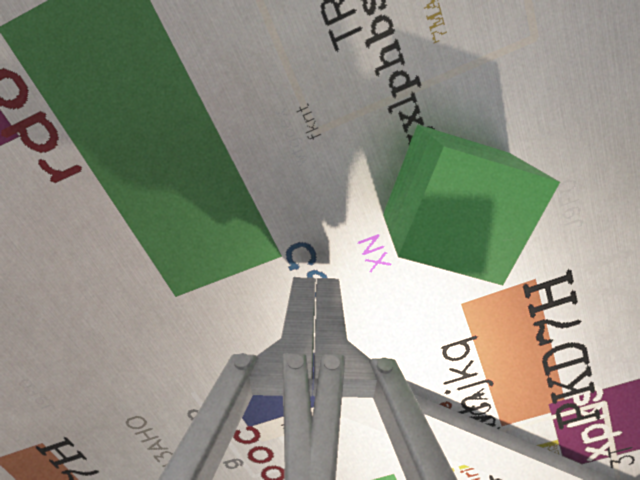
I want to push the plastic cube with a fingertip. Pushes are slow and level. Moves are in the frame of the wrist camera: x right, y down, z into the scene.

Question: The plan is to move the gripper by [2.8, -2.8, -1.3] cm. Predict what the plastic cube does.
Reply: It slides, and turns clockwise by about 20° (seen from above).

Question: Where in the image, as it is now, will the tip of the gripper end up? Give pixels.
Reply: [400, 207]
